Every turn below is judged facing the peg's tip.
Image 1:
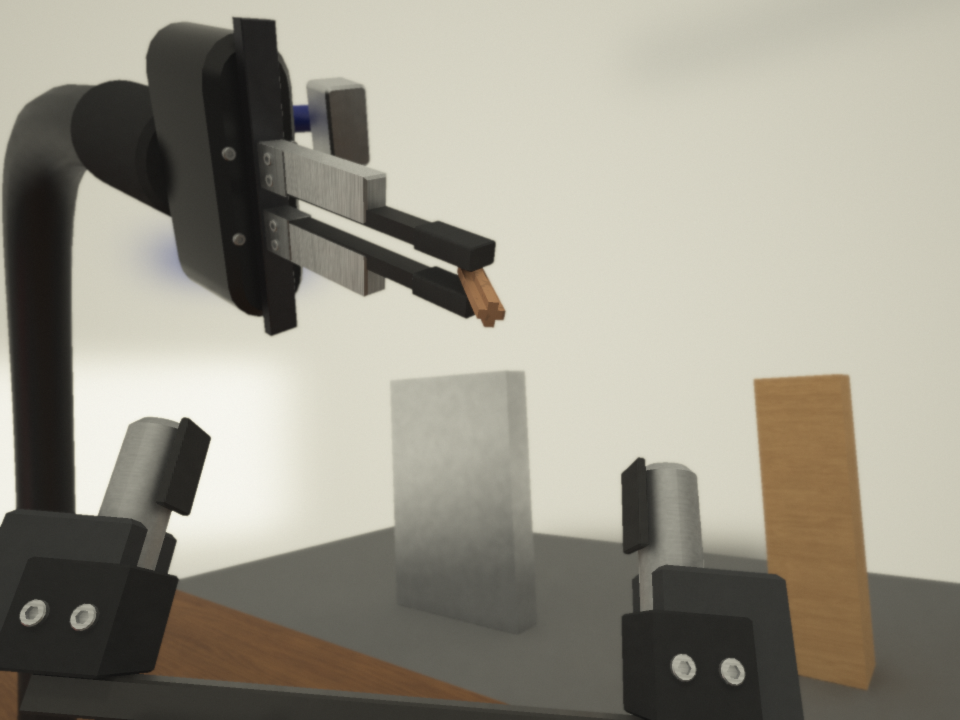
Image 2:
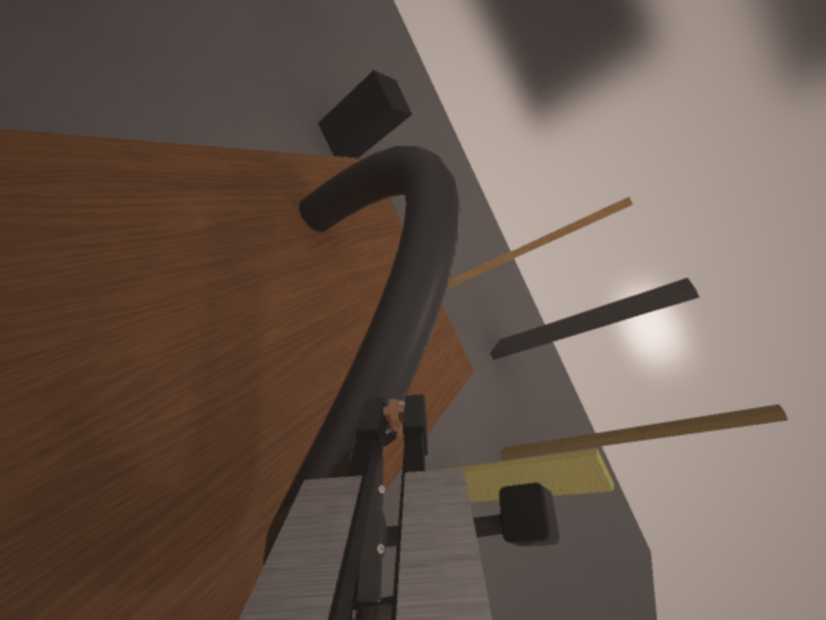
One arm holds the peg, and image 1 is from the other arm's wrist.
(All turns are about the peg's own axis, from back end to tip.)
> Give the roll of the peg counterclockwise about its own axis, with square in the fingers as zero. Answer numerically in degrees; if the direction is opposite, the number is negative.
-5
